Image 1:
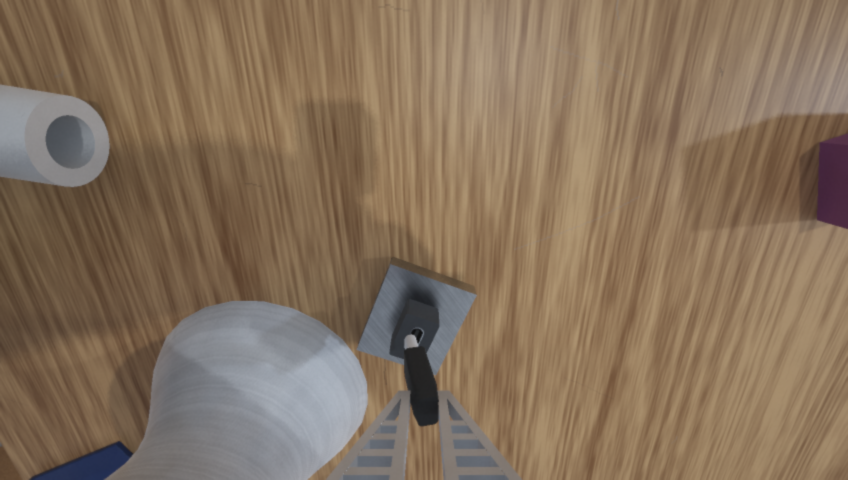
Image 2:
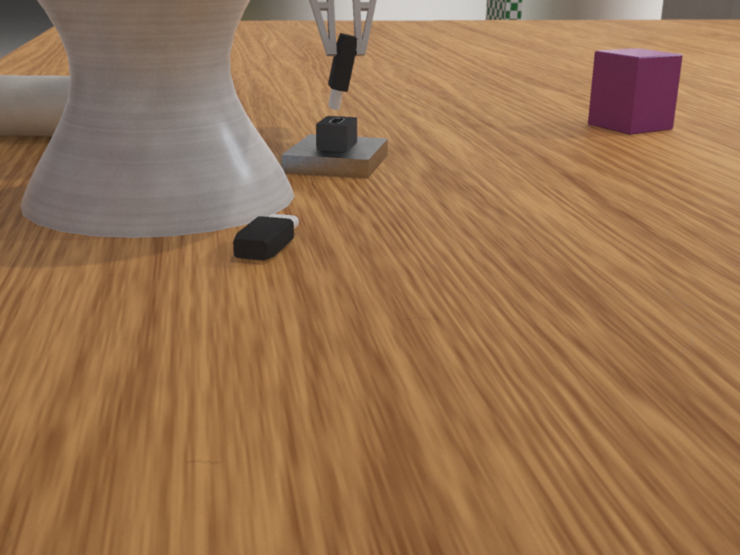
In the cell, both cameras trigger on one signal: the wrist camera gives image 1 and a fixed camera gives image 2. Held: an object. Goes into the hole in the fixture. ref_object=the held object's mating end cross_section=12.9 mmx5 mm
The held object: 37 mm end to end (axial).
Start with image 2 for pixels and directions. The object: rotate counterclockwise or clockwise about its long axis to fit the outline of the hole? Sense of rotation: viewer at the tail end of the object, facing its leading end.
Clockwise
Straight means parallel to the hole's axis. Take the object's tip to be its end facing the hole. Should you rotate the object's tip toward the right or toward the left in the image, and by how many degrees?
Toward the right, 12°
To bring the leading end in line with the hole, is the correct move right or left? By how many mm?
Right, 1.7 mm
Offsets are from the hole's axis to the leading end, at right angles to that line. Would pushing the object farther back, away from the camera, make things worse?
Yes
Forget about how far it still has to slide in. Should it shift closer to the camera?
Yes
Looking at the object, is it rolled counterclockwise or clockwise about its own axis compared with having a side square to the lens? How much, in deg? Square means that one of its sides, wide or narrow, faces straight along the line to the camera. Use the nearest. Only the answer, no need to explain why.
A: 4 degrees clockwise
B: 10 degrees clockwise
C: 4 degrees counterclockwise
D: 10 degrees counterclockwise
D
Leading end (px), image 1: [410, 346]
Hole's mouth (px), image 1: [414, 339]
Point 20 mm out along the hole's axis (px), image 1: [412, 369]
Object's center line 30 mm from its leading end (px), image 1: [424, 396]
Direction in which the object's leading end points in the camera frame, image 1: [-0.21, -0.35, 0.91]
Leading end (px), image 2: [333, 107]
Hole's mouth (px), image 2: [336, 120]
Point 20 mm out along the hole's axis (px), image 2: [336, 81]
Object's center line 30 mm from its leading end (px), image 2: [345, 49]
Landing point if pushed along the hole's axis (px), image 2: [333, 120]
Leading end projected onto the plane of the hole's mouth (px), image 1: [410, 337]
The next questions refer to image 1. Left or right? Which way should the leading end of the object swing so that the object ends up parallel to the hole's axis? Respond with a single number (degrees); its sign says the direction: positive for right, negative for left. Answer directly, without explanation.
12
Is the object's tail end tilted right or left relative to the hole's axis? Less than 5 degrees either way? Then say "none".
Right
